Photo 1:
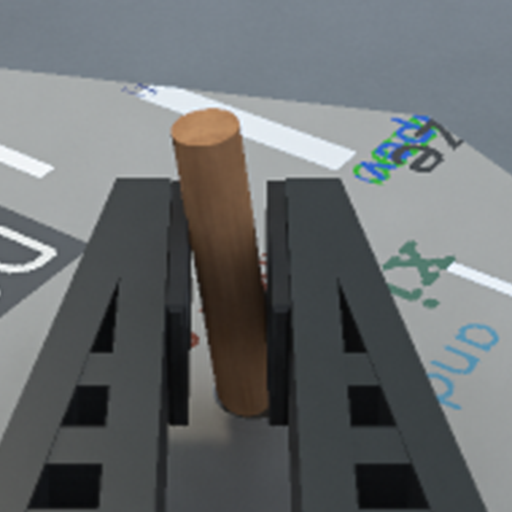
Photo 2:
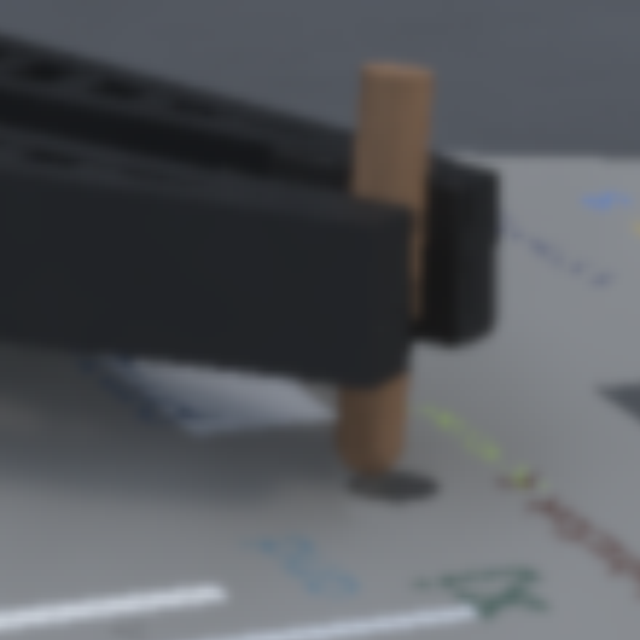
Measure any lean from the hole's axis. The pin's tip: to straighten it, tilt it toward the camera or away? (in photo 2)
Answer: Away, by 6°.
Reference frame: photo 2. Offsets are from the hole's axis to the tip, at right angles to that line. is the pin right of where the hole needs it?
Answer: no
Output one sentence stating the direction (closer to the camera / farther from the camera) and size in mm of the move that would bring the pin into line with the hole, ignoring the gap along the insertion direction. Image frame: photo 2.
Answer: Move it 1.5 mm closer to the camera.
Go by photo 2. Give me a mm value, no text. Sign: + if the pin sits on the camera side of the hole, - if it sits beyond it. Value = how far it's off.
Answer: -1.5
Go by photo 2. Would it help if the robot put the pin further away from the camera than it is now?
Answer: No
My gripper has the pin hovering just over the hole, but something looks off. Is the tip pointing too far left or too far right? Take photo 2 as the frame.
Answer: Too far left.
